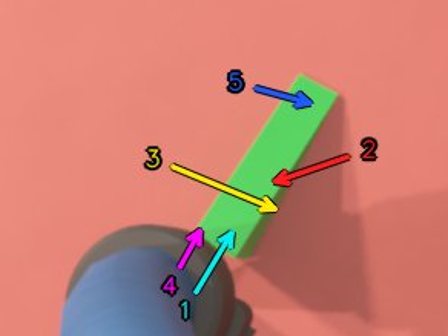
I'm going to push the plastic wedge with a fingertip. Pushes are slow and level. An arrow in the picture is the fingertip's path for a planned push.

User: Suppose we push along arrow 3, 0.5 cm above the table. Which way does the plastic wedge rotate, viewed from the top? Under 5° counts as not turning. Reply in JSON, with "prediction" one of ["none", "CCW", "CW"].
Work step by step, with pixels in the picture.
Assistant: The push goes from (172, 166) to (274, 208).
In the picture, it goes mostly right.
The center of mass is at (257, 187).
The push's line passes below the center of mass.
Pushing right, below the center of mass, turns it counterclockwise.
Answer: {"prediction": "CCW"}
